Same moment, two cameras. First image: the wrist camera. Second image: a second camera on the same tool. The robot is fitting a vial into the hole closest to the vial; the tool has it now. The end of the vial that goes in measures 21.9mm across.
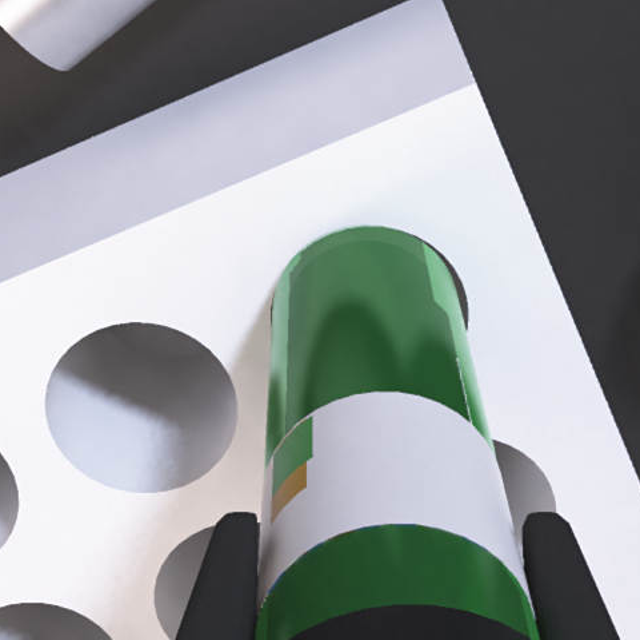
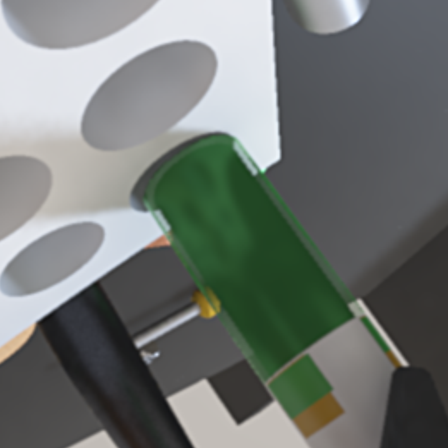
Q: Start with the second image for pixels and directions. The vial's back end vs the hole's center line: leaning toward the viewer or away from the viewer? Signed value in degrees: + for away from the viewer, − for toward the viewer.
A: 0.0

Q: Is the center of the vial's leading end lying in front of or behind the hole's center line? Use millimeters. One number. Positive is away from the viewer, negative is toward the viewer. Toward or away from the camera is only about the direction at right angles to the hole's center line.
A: 0

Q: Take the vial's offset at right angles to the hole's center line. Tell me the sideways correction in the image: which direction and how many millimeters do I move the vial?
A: Left, 2 mm

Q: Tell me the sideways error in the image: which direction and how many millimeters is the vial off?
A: Right, 2 mm

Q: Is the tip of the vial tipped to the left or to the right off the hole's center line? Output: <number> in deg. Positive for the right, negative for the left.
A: 0.0

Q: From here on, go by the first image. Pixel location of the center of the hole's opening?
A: (369, 318)

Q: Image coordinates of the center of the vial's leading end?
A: (365, 307)

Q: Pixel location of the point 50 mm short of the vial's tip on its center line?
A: (386, 550)

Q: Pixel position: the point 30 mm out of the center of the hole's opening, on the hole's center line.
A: (381, 446)

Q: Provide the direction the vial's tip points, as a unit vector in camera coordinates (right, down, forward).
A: [0.00, -0.37, 0.93]

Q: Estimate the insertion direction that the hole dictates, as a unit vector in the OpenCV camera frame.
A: [0.00, -0.37, 0.93]

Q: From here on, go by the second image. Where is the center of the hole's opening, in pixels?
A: (182, 173)

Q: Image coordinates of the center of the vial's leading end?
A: (190, 169)

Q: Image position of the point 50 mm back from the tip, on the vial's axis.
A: (342, 387)

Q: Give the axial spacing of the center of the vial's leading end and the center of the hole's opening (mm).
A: 0 mm

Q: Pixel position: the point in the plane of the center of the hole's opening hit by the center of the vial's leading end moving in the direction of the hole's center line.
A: (189, 169)

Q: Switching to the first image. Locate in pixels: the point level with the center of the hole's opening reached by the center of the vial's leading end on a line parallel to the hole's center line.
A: (364, 307)
